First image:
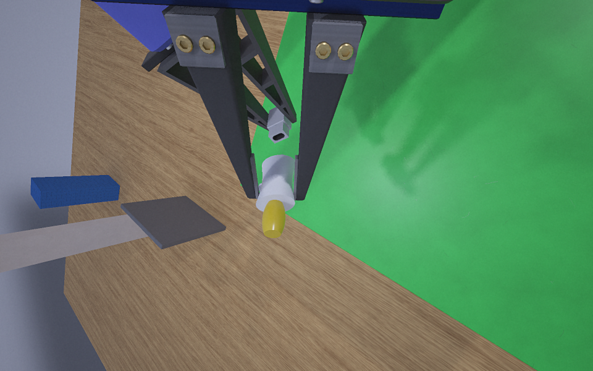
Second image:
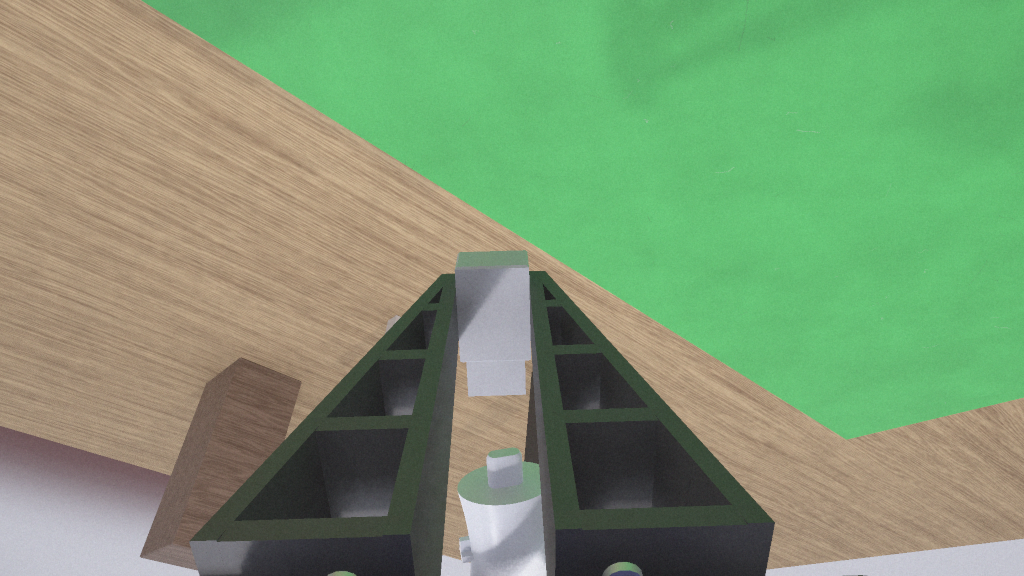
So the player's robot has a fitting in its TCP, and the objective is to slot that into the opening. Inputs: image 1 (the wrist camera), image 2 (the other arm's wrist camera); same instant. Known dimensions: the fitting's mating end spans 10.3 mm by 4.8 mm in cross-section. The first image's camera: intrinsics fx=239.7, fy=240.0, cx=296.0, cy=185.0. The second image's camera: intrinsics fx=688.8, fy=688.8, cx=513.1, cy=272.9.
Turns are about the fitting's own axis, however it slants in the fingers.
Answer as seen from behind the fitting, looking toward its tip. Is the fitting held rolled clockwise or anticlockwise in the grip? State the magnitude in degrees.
22.3 degrees anticlockwise
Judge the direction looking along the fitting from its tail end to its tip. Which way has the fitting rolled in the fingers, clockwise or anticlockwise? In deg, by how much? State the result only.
22.3 degrees anticlockwise
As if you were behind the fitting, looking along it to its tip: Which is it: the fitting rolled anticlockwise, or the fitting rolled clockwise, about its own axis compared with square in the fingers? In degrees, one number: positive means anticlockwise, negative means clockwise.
22.3
